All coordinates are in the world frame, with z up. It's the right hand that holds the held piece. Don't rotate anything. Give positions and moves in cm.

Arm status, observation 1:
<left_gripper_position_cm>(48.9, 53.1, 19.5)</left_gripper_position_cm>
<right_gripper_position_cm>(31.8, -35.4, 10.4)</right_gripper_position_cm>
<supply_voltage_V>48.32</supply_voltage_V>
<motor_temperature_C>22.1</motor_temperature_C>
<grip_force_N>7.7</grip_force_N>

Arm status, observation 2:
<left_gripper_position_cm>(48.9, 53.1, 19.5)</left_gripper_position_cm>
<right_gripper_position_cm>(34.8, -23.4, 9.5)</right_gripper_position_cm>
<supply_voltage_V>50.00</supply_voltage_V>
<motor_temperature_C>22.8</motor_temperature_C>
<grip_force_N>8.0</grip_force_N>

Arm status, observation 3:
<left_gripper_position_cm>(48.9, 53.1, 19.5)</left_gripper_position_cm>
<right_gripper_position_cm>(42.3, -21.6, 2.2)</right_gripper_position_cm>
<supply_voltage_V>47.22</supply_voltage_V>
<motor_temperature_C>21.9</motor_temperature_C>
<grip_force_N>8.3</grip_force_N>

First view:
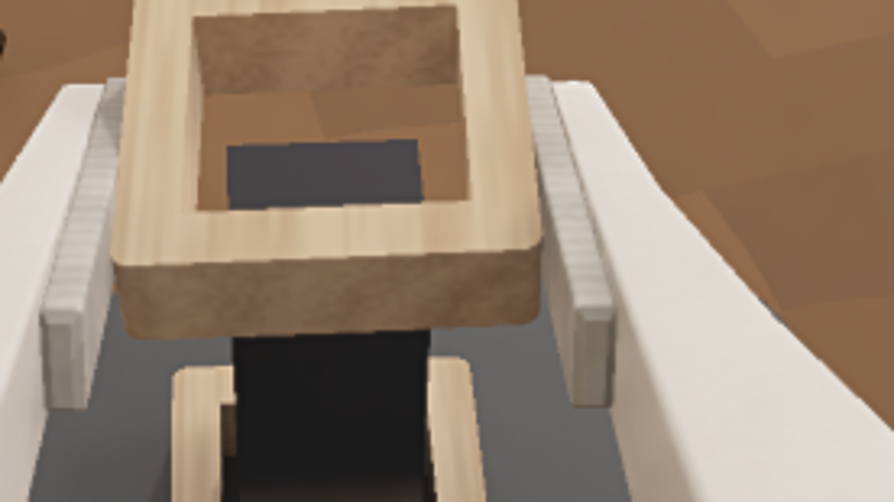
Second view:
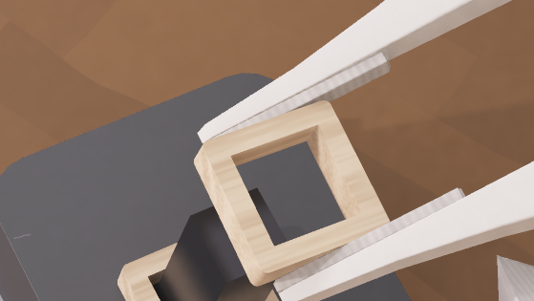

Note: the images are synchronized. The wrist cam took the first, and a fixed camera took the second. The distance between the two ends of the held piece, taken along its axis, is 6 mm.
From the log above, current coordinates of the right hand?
(42.3, -21.6, 2.2)
